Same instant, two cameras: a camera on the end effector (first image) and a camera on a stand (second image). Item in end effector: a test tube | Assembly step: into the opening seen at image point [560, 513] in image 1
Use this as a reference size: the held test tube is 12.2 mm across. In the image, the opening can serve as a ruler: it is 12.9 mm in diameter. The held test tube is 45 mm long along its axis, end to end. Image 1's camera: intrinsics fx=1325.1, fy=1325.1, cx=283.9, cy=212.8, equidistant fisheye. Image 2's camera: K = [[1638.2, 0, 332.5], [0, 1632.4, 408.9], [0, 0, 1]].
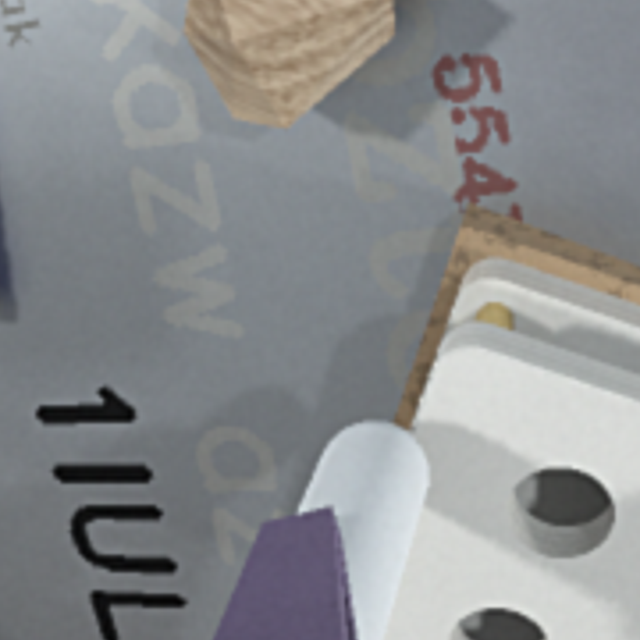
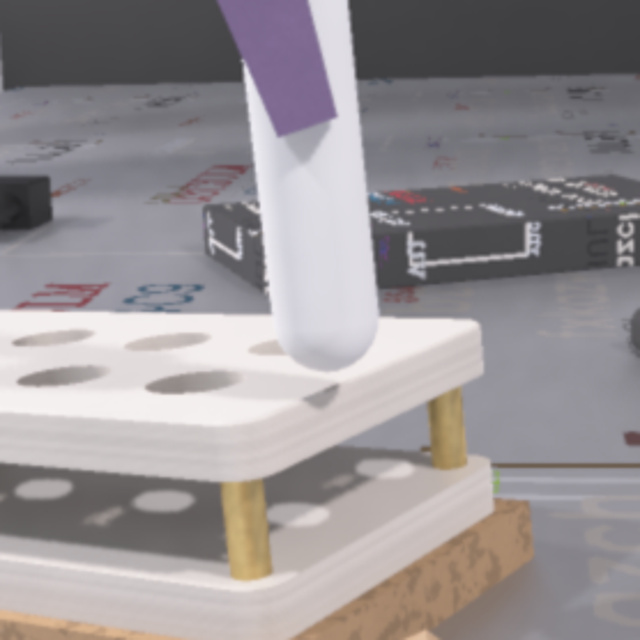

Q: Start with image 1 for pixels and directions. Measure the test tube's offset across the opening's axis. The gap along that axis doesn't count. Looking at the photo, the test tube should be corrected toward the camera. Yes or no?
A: No
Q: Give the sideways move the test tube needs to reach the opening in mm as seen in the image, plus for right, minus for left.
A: +21.9 mm
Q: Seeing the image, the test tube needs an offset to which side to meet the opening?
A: The right
